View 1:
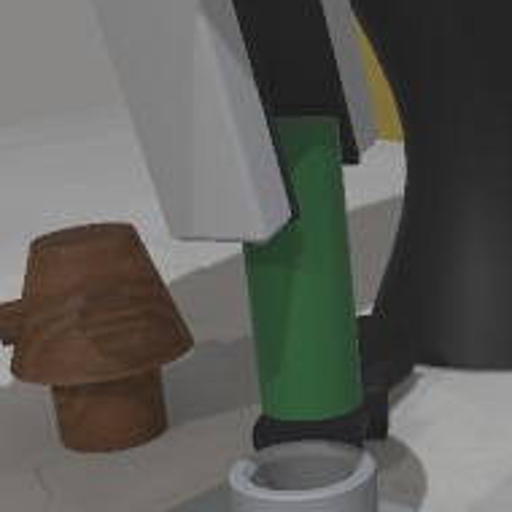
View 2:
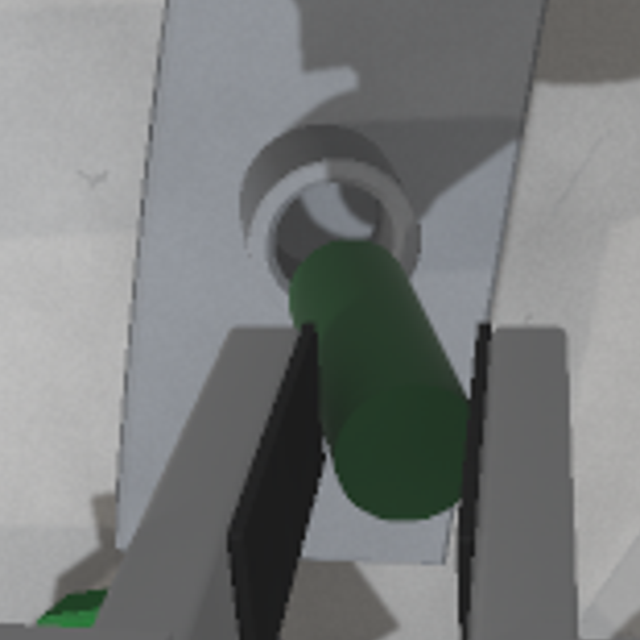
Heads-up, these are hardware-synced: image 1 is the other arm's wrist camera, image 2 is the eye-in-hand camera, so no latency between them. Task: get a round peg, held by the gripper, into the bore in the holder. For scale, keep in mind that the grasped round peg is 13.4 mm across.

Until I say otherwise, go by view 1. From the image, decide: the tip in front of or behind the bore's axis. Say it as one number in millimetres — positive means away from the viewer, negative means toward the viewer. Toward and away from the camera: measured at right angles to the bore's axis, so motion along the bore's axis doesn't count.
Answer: -1.4

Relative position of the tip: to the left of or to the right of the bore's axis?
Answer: Right

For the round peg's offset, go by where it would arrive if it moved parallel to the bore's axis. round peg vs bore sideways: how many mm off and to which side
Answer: 2.1 mm, right
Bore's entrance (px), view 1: [301, 466]
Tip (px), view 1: [311, 402]
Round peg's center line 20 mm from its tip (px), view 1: [297, 256]
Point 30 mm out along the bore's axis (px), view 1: [279, 252]
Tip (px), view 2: [349, 296]
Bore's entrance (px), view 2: [335, 245]
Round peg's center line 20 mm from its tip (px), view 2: [378, 372]
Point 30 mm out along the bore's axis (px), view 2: [377, 350]
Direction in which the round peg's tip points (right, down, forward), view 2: [-0.28, -0.32, 0.91]
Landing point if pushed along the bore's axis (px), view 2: [337, 266]
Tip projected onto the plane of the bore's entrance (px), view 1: [317, 469]
